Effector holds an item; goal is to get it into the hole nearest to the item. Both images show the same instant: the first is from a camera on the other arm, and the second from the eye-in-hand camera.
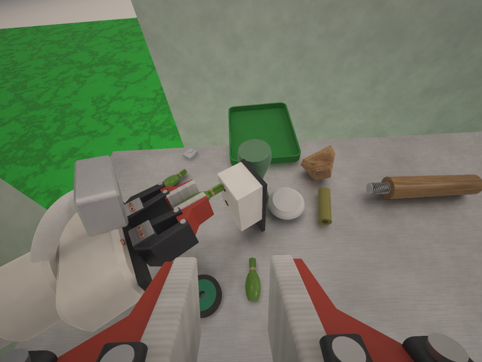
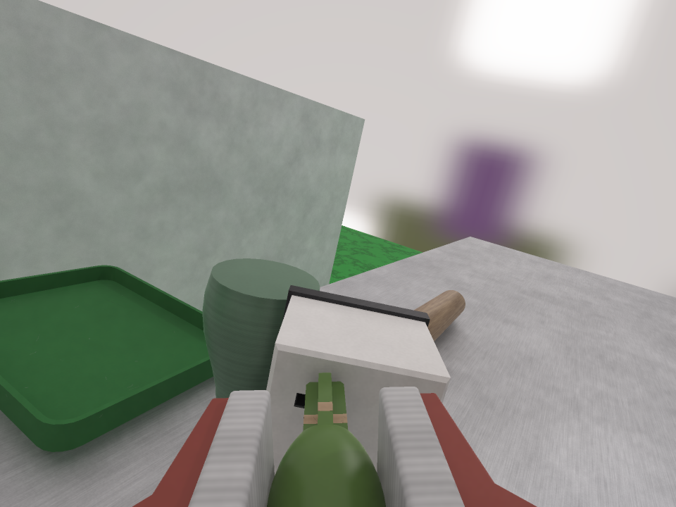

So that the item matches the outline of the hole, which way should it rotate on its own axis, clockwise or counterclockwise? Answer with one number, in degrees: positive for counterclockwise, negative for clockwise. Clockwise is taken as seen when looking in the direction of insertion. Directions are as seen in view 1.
-12
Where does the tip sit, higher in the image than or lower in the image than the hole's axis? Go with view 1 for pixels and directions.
Higher
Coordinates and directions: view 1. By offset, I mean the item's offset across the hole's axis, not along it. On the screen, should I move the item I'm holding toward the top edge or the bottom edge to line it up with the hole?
bottom
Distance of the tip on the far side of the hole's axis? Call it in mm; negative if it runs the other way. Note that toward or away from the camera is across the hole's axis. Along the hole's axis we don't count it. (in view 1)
-5.1
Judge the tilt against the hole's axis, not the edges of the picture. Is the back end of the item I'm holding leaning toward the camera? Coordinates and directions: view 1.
Yes.
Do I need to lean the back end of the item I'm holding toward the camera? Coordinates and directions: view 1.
No.
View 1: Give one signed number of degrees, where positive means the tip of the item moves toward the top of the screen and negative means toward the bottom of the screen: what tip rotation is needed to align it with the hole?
-2
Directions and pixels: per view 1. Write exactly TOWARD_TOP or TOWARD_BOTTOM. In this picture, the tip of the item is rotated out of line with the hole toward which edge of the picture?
TOWARD_TOP
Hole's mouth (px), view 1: (223, 188)
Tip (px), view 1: (222, 186)
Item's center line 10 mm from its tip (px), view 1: (213, 191)
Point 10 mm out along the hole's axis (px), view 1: (214, 193)
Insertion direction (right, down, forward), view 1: [0.85, -0.45, 0.28]
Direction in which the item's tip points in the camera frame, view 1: [0.82, -0.47, 0.32]
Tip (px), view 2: (325, 386)
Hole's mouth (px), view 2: (314, 403)
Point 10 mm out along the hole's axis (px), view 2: (311, 436)
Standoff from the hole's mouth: 1.2 mm
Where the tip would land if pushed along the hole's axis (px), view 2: (325, 382)
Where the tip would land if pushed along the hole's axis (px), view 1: (223, 185)
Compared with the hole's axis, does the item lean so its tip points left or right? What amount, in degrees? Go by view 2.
3° left
